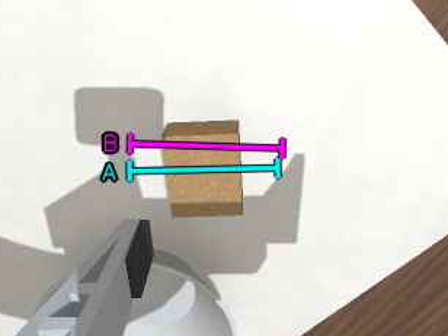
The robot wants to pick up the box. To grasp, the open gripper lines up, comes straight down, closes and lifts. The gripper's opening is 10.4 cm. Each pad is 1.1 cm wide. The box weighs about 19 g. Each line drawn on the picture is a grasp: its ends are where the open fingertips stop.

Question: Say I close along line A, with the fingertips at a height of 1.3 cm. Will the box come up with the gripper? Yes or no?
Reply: Yes
